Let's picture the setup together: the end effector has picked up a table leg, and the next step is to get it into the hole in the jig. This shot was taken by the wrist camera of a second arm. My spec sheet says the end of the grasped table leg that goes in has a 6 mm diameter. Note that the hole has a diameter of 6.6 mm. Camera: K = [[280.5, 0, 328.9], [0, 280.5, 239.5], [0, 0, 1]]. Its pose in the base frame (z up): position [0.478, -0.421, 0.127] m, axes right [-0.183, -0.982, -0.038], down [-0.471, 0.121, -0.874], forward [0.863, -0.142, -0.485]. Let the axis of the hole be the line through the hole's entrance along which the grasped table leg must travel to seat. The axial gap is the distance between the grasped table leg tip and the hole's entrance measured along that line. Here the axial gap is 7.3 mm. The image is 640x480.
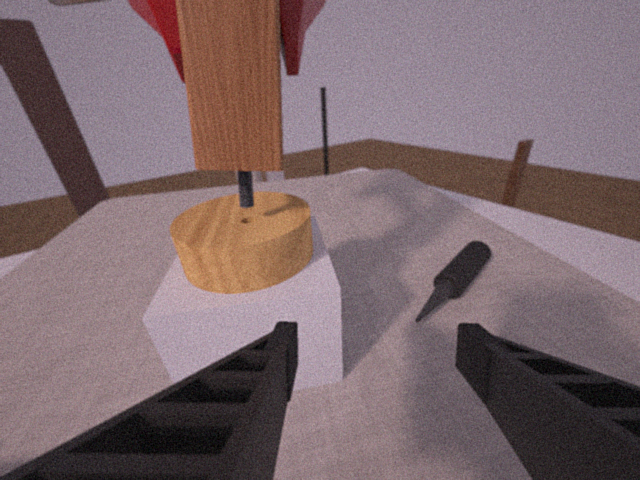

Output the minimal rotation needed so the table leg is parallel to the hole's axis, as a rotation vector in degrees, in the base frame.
[-6, -1, 0]
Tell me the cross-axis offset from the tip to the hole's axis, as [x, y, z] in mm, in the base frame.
[2.1, 0.6, 0.0]
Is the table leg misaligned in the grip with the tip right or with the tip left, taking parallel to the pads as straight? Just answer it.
left
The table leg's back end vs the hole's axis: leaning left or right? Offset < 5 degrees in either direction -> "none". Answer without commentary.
right
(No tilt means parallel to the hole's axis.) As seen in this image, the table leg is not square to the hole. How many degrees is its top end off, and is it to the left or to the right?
6 degrees, to the right
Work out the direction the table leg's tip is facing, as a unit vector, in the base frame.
[-0.01, 0.11, -0.99]
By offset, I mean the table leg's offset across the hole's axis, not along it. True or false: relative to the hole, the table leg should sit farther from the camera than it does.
True
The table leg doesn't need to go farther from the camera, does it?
Yes, it does.
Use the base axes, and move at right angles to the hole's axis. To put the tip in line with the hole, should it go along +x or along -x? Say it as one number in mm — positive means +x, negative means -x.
2
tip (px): (246, 205)
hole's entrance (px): (248, 220)
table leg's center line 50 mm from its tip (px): (237, 61)
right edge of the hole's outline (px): (256, 218)
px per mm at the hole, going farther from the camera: 0.9
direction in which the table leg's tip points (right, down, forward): [-0.07, 0.89, 0.45]
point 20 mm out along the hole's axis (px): (239, 173)
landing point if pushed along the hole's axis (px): (250, 222)
